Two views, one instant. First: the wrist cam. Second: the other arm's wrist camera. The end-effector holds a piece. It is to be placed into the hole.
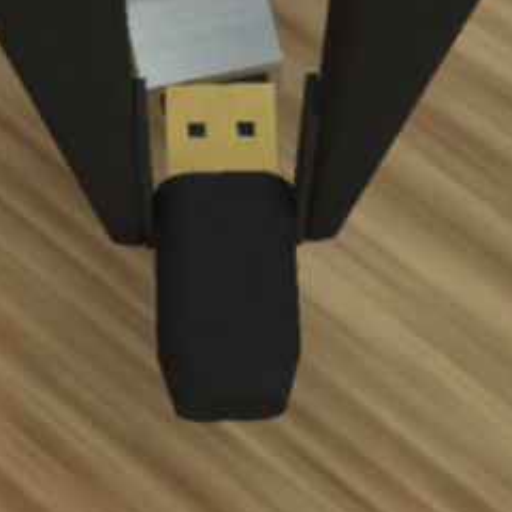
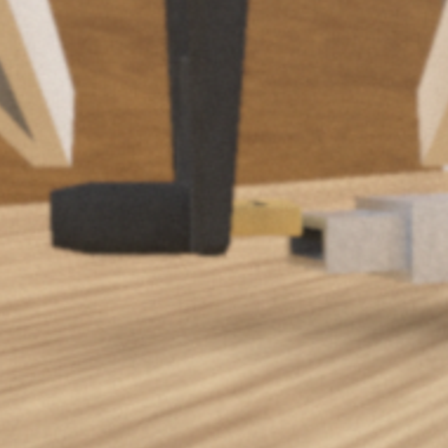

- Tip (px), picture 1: (219, 93)
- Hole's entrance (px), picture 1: (214, 93)
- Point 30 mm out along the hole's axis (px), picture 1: (272, 337)
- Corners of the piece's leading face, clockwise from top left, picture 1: (164, 84), (275, 81), (273, 102), (165, 105)
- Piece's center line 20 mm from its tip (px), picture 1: (225, 260)
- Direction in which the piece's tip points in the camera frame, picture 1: [-0.02, -0.94, 0.33]
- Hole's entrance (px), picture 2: (306, 242)
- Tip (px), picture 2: (293, 216)
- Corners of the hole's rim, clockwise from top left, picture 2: (290, 223), (323, 228), (323, 261), (290, 254)
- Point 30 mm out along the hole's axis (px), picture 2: (117, 251)
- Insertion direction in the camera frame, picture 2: [0.94, -0.04, 0.35]
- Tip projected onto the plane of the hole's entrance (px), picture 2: (306, 216)
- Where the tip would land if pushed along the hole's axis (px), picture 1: (215, 75)

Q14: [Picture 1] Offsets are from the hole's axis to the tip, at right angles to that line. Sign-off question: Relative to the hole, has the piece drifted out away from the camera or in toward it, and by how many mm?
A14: In toward the camera, 4.0 mm

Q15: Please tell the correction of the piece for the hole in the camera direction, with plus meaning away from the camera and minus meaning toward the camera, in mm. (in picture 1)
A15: +4.0 mm

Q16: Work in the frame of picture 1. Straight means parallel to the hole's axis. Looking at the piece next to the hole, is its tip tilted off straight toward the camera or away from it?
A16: Its tip is tilted off away from the camera.

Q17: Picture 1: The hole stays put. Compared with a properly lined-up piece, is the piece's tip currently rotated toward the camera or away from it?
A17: The tip is rotated 2° away from the camera.

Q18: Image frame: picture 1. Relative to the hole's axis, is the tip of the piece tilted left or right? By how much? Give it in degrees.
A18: 10° right
